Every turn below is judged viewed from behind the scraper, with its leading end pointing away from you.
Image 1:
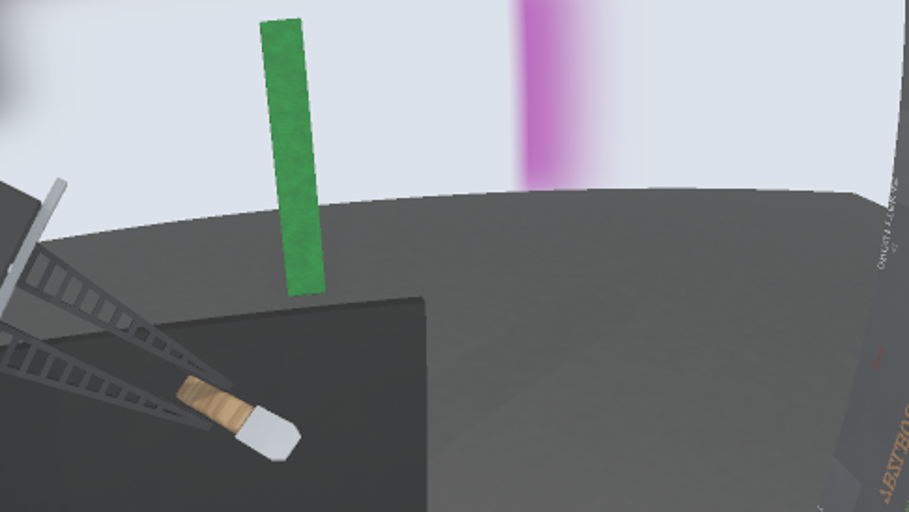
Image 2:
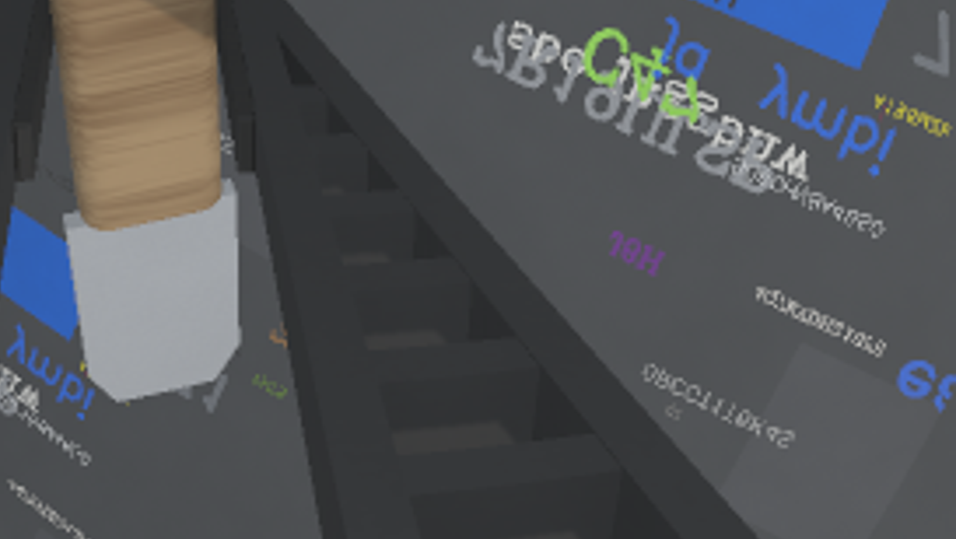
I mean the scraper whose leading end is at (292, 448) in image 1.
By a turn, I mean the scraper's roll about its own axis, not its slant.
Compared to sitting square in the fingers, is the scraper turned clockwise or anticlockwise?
anticlockwise
